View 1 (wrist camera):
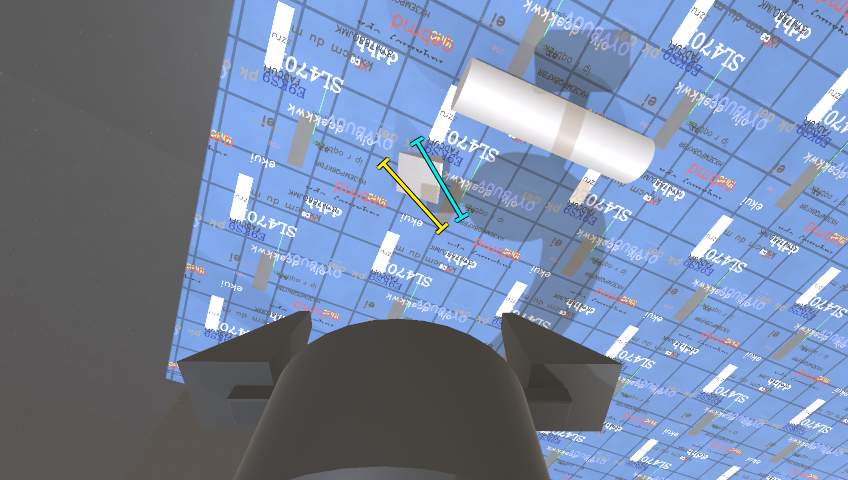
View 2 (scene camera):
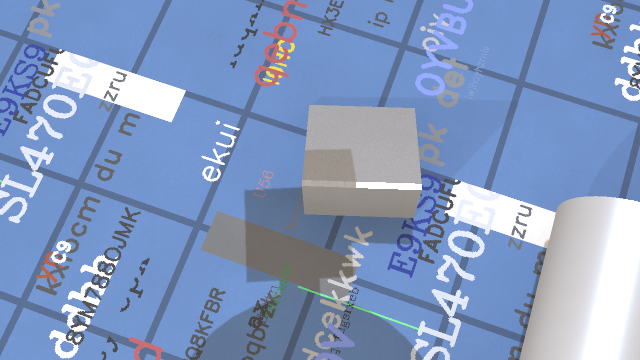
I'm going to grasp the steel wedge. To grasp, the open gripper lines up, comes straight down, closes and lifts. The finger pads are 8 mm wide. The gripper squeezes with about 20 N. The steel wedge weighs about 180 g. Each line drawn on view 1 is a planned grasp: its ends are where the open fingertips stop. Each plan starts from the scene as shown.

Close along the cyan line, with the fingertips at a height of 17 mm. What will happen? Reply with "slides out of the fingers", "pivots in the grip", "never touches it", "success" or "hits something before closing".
slides out of the fingers

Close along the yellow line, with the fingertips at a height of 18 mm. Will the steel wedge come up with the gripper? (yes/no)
no
